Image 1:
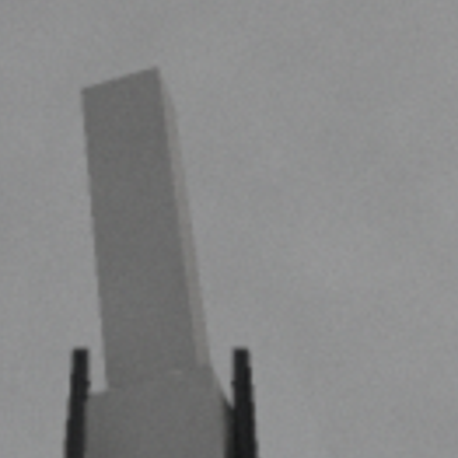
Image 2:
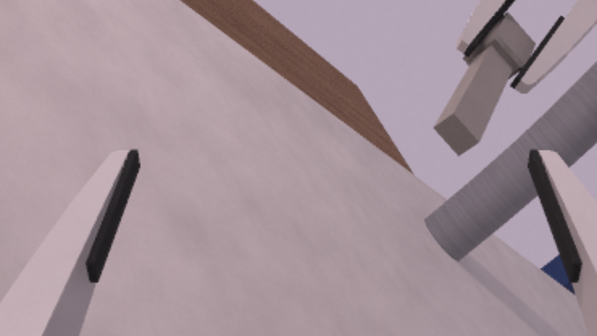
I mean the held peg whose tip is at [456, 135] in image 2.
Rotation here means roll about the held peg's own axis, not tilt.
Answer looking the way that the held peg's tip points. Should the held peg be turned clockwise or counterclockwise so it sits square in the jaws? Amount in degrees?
Clockwise, 17.4°
